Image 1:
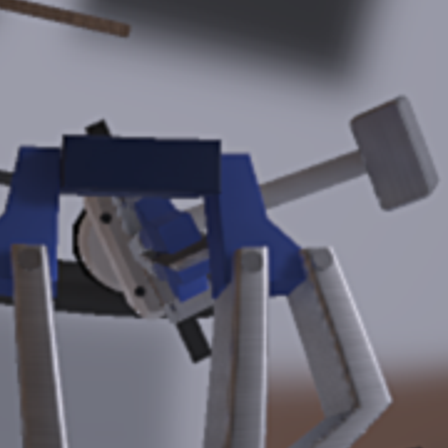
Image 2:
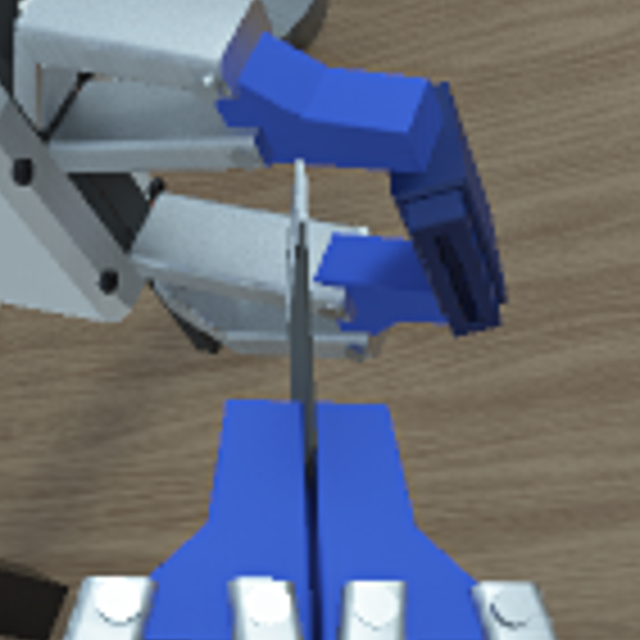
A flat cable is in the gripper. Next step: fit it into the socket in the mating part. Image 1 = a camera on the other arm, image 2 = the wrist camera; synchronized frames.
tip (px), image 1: [219, 251]
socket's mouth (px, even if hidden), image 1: [126, 175]
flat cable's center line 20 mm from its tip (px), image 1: [200, 248]
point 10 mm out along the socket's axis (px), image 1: [122, 179]
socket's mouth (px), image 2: [458, 282]
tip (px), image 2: [294, 217]
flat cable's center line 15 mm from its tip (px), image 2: [298, 305]
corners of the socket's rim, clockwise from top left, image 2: [433, 237], [448, 234], [481, 322], [467, 325]
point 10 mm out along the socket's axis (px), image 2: [467, 336]
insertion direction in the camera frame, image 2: [0.00, -0.75, 0.67]
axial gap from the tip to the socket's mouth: 0 mm
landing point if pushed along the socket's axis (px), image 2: [294, 216]
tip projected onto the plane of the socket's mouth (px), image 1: [219, 251]
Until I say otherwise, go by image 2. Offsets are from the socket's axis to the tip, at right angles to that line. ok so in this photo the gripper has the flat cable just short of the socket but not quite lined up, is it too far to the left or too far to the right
too far to the left
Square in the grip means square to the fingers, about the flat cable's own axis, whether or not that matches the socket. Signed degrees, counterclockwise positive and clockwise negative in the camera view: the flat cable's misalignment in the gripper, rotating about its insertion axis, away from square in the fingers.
3°
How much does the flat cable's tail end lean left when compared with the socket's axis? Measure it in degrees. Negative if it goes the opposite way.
0
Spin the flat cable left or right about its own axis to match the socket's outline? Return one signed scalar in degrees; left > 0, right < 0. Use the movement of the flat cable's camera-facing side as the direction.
+23
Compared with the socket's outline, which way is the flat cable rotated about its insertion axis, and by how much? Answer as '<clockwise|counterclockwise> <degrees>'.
clockwise 23
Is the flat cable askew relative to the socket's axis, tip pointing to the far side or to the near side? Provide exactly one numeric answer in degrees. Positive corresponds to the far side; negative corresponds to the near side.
0
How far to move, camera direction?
19 mm away from the camera.
